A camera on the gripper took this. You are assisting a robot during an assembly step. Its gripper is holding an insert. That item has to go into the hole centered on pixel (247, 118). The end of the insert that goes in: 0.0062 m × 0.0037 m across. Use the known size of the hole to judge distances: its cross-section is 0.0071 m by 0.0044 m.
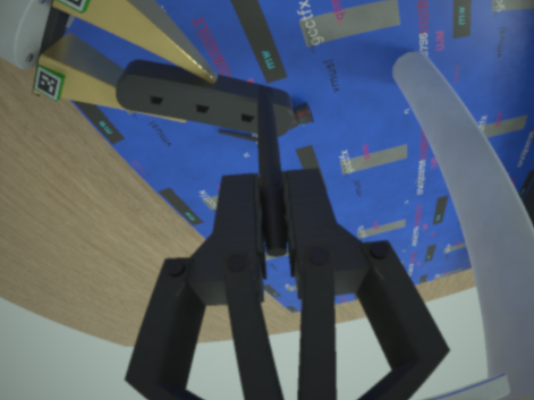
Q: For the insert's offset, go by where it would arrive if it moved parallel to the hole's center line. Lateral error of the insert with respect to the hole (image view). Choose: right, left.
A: Right
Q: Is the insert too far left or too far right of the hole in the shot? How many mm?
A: Right, 8.4 mm
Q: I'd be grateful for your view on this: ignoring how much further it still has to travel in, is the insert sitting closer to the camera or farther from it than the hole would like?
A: closer
